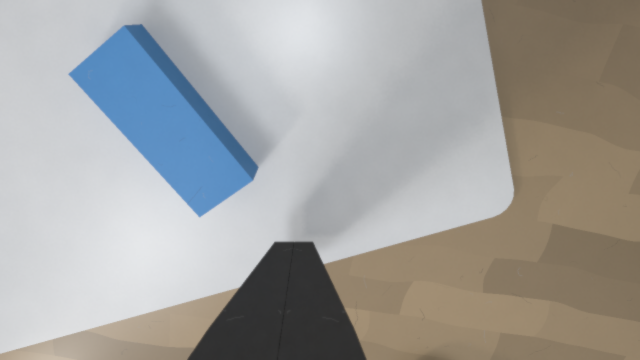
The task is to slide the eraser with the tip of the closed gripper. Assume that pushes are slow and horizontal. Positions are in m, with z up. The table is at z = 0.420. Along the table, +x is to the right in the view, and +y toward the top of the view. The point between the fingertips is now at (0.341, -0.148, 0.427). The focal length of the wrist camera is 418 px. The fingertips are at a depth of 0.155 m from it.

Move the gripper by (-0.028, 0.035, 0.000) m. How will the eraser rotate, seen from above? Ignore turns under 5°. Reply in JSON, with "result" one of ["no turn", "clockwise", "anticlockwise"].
{"result": "no turn"}
